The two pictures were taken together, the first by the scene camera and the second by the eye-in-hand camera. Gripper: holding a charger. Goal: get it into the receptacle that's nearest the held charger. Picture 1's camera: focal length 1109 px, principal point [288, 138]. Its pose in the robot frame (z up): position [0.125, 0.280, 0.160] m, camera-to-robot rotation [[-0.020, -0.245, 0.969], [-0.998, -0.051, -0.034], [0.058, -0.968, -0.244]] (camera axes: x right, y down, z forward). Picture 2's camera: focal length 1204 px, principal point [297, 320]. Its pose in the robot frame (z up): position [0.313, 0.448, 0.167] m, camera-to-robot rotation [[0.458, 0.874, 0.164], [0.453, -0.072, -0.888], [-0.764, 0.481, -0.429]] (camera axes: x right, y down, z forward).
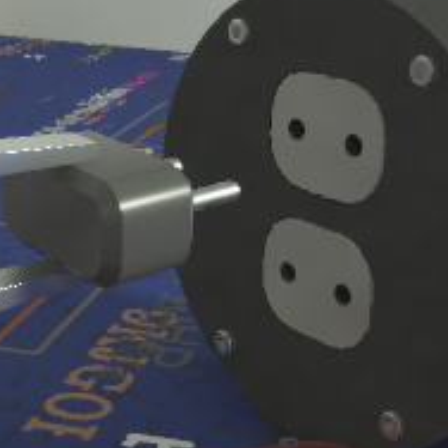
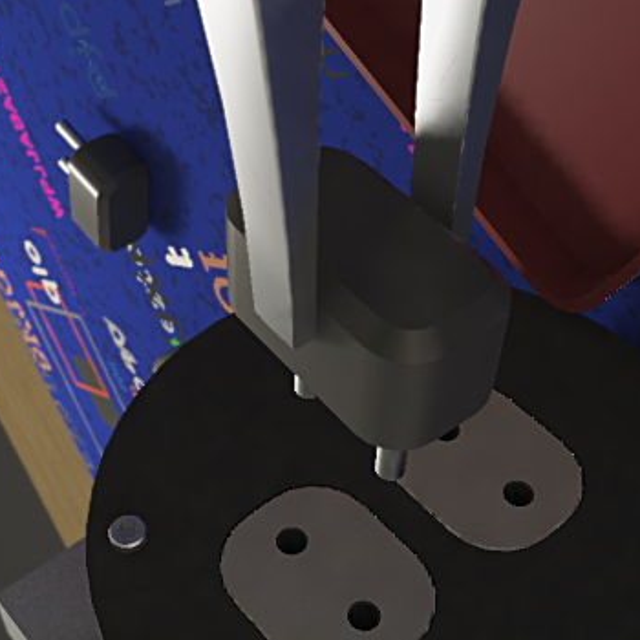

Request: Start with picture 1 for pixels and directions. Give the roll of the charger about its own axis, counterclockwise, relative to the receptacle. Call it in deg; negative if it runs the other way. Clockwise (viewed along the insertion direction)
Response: -2
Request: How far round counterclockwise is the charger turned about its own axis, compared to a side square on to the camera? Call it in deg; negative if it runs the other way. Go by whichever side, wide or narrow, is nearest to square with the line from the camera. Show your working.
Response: Across its tip, its midline runs from [204, 187] to [205, 169]
Square to the camera, that would run from [207, 187] to [202, 168]
So it's rolled about 25° clockwise
Final answer: -25
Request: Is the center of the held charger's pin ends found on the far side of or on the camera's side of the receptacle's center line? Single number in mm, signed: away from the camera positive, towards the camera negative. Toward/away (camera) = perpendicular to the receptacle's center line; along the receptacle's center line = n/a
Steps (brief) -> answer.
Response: Picture 1: tip at [205, 178], receptacle at [324, 137]
Picture 2: tip at [348, 429], receptacle at [327, 577]
Let g be the gap along the axis, d the offset away from picture 1's camera, and s the offset downward in picture 1
s ≈ 3.6 mm
In picture 1 it looks 27.6 mm out along the axis: 0.69 g + 0.73 d - 0.01 s = 27.6
In picture 2 it looks 21.9 mm out along the axis: 0.49 g - 0.38 d + 0.78 s = 21.9
Solving: g = 39.4 mm, d = 0.6 mm
Final answer: 0.6
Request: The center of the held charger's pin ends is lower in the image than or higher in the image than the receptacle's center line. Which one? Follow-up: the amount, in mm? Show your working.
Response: Tip at [205, 178], receptacle at [324, 137]
Gap along the axis ≈ 39.3 mm
Pushed straight in, it lands at [324, 152]
Its miss has a component of 14.8 px down in the image
Scale that way ≈ 4.09 px/mm
Offset = 14.8 / 4.09 = 3.6 mm
Final answer: 3.6 mm lower
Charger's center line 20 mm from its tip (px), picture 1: [133, 195]
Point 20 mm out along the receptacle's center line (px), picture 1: [266, 148]
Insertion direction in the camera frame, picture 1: [0.70, -0.14, 0.70]
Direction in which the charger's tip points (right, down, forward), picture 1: [0.70, -0.16, 0.70]
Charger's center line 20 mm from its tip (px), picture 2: [355, 340]
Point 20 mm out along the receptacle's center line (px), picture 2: [329, 514]
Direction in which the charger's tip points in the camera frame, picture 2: [-0.02, 0.68, 0.74]
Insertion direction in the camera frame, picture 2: [0.00, 0.66, 0.75]
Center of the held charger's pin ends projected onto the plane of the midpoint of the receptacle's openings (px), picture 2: [341, 563]
